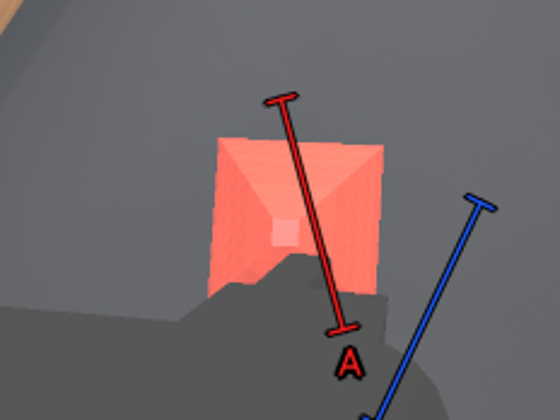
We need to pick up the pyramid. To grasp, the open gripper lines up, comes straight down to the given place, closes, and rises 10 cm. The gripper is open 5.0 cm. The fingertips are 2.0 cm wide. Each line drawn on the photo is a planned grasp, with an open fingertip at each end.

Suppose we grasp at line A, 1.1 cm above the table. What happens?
It slips out of the fingers as they lift.
